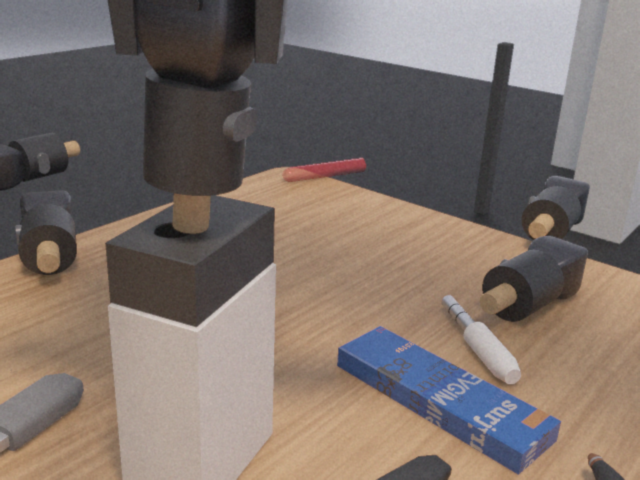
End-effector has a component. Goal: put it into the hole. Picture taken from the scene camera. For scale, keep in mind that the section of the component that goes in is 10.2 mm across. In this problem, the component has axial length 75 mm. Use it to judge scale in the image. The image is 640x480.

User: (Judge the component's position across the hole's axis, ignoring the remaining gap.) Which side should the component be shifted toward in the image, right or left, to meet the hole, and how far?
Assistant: Left, 5.0 mm
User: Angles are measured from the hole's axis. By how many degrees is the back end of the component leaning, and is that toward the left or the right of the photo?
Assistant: 4.4°, toward the right.
